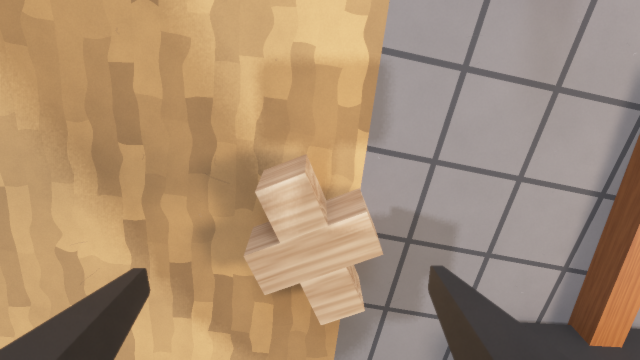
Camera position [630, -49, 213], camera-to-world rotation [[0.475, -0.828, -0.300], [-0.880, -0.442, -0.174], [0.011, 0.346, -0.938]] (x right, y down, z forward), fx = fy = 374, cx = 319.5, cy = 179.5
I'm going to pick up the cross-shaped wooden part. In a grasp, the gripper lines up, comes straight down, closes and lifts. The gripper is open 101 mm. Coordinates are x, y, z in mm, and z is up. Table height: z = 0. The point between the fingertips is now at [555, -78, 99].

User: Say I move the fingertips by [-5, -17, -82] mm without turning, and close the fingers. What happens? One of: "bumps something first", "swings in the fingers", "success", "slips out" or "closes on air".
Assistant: success
